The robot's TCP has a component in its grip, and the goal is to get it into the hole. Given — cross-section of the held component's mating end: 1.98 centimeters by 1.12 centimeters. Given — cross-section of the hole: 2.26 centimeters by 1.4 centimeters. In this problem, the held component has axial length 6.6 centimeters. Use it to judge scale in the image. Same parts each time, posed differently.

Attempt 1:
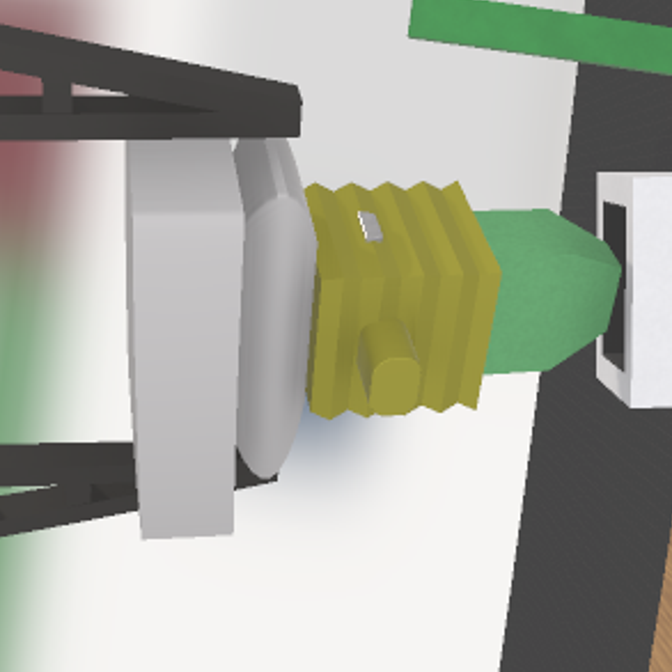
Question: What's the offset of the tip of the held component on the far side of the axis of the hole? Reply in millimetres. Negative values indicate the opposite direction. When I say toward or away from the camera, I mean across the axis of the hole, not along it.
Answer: -2
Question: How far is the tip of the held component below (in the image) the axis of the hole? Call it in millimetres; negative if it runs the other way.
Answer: 0
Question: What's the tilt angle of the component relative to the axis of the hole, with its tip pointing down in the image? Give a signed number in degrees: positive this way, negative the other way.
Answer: -1.7
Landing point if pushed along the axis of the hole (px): [616, 286]

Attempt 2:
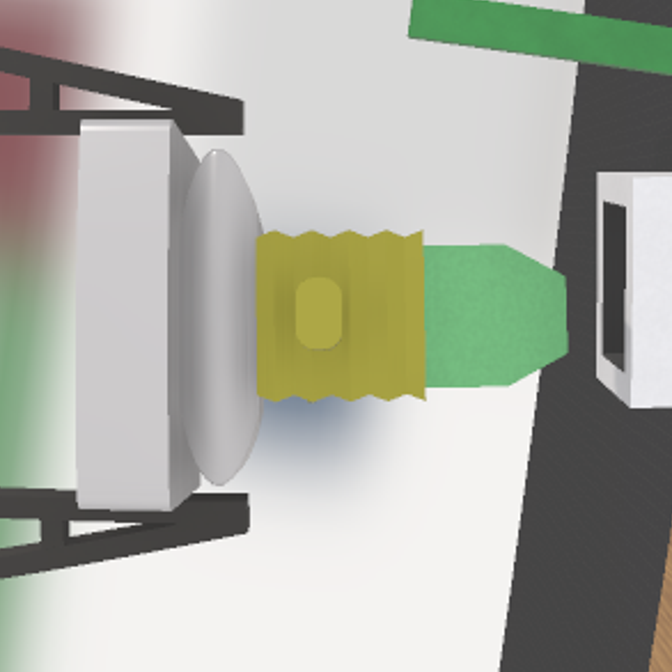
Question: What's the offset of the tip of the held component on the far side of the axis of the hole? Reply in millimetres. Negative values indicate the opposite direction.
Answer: 3
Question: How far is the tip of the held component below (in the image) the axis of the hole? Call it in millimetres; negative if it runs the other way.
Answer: 4
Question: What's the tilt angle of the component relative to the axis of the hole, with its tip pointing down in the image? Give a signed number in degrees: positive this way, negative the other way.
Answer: 0.0
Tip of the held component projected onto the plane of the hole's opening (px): [610, 314]

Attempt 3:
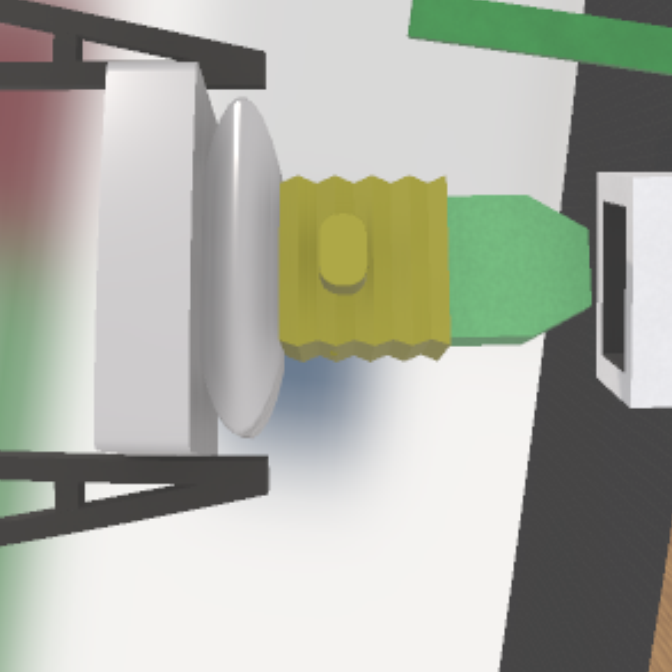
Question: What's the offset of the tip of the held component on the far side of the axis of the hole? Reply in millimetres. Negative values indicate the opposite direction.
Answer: 1
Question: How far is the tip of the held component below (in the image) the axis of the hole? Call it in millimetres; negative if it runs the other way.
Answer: -2
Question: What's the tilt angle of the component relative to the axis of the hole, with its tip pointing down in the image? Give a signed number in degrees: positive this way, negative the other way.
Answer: 0.0
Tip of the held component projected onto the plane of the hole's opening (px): [612, 270]

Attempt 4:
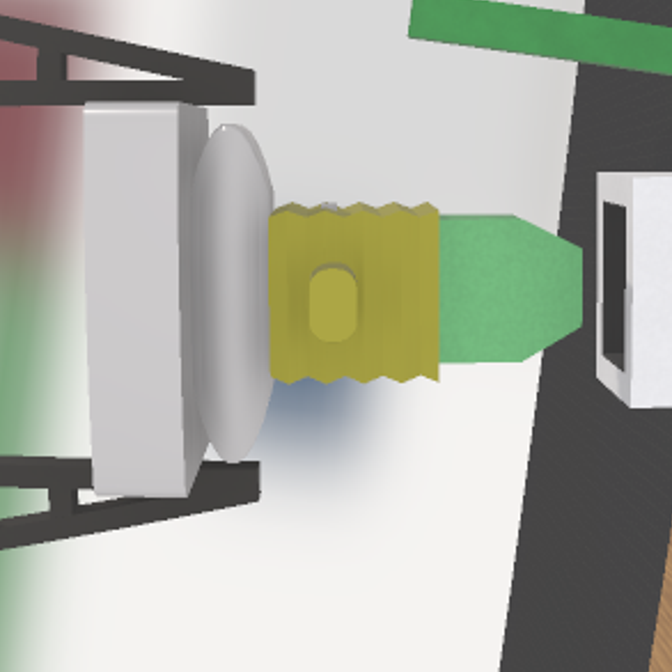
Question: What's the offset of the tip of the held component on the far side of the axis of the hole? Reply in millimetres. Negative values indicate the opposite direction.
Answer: 0
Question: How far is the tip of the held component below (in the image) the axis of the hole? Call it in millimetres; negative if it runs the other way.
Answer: 0
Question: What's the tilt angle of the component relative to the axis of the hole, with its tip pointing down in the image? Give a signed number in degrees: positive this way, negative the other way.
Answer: 0.0
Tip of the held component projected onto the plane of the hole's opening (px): [613, 284]

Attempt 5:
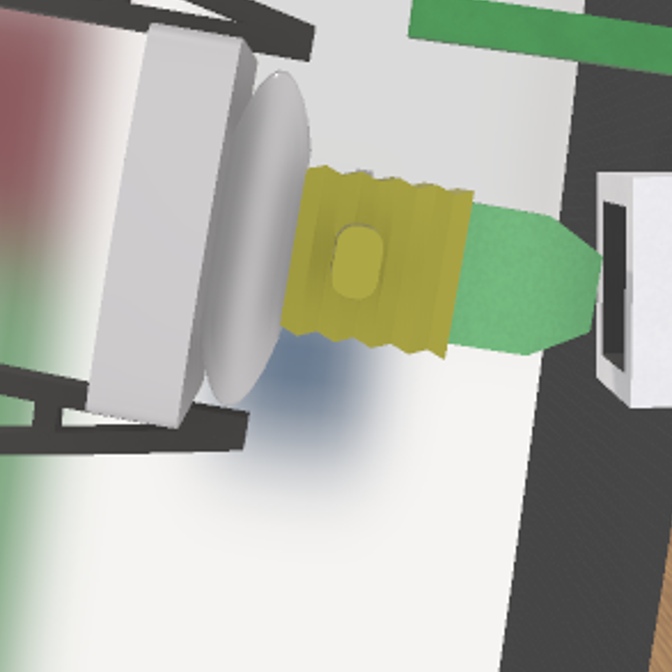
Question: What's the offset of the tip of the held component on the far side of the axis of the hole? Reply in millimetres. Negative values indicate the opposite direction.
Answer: 2
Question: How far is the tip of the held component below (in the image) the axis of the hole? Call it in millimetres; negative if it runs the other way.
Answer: 1
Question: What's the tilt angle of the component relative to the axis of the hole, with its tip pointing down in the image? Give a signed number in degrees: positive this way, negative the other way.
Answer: 10.0
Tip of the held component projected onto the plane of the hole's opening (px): [610, 291]

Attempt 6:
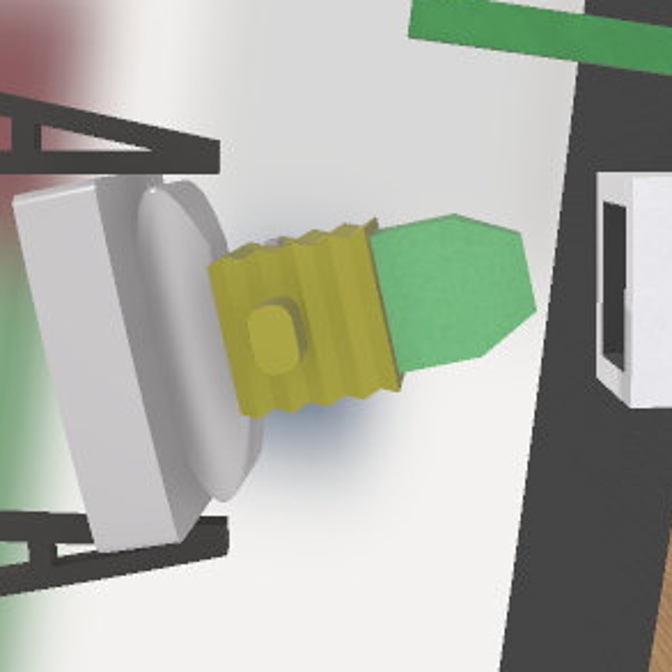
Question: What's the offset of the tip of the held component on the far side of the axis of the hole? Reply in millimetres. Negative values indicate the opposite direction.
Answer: 2
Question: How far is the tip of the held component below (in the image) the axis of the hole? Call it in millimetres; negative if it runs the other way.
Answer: -2
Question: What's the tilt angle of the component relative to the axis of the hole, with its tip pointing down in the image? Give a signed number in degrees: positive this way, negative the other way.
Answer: -11.0
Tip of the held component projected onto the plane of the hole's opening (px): [610, 269]

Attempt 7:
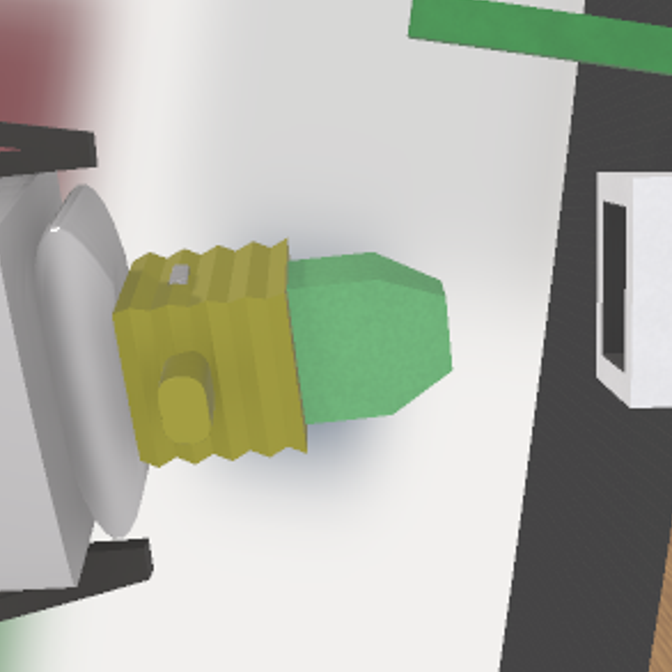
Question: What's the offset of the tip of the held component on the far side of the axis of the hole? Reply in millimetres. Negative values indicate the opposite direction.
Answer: -4
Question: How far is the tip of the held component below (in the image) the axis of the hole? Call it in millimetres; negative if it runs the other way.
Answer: 5
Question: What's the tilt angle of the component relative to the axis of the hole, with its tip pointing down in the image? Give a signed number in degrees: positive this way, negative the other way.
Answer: -5.9
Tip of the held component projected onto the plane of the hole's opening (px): [620, 321]

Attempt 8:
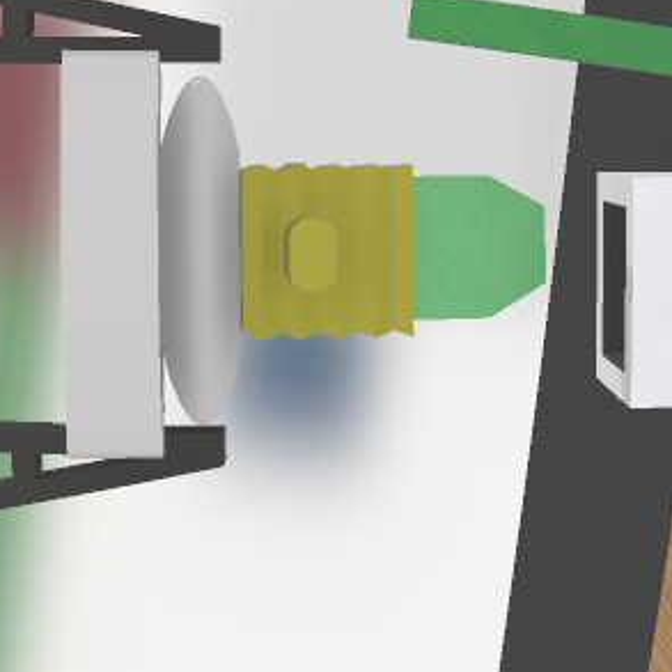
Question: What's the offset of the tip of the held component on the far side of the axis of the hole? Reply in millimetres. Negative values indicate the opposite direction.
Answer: 3
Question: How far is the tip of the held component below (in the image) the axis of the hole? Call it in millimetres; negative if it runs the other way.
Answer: -6
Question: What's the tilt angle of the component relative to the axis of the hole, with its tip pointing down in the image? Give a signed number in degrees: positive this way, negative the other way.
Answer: -0.6
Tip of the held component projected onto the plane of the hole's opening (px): [608, 242]
